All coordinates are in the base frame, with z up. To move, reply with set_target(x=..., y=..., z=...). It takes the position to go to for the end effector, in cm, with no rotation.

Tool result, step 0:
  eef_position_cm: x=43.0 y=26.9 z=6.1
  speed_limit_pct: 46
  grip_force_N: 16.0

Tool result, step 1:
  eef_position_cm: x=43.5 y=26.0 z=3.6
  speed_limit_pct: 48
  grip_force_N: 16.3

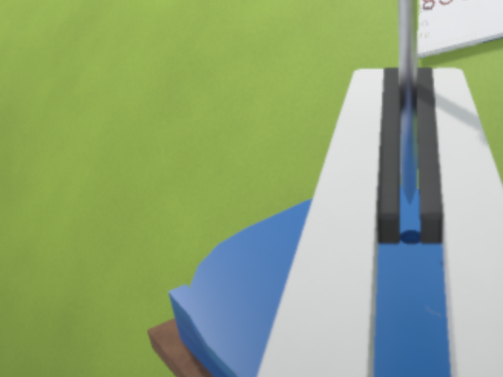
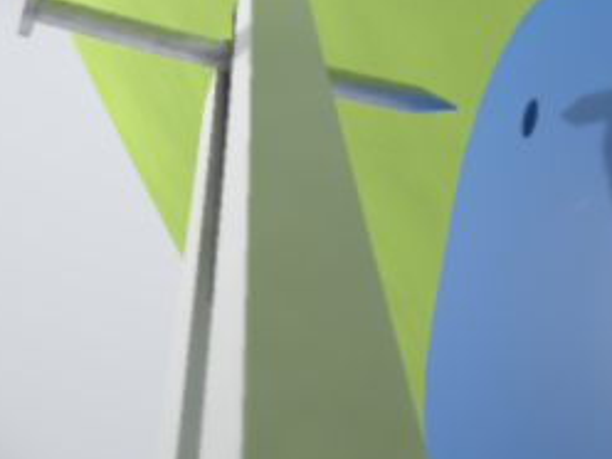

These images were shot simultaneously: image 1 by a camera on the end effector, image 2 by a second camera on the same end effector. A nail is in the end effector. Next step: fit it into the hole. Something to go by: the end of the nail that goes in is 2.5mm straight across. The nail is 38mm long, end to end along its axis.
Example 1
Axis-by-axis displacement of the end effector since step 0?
x=0.5 y=-0.9 z=-2.5
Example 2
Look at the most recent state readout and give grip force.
16.3 N
